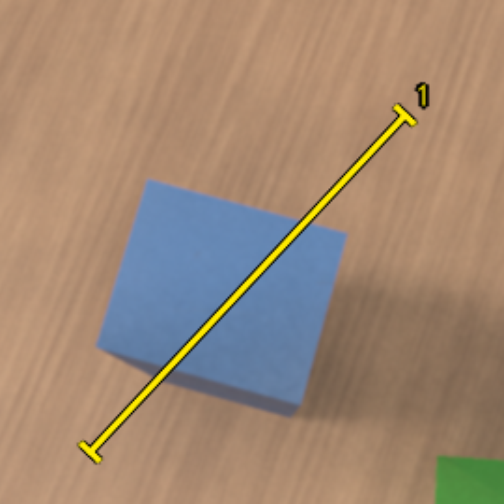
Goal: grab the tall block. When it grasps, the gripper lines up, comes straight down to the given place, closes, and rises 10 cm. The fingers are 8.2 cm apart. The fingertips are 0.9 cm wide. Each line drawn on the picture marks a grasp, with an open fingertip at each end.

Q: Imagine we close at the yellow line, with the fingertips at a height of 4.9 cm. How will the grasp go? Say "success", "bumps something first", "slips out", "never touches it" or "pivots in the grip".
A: success
